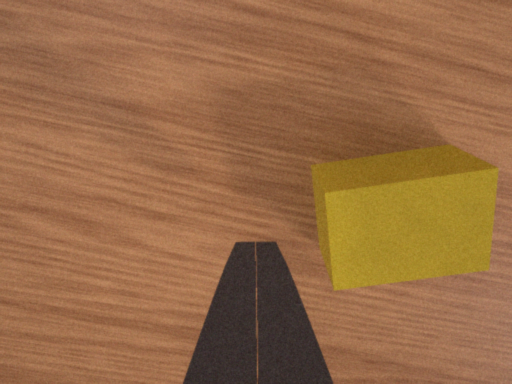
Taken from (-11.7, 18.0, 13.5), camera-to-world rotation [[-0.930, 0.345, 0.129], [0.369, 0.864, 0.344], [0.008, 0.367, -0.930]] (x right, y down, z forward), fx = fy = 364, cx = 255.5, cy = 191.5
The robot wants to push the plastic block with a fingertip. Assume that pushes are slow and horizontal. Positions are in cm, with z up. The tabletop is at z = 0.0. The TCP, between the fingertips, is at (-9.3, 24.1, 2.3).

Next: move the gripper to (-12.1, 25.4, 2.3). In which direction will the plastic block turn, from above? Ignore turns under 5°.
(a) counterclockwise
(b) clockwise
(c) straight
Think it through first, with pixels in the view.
The push goes from (255, 247) to (343, 252).
In the view, it goes mostly right.
The center of mass is at (394, 214). Projected to the push's height, it's at (403, 225).
The push's line passes below the center of mass.
Pushing right, below the center of mass, turns it counterclockwise.
Answer: a
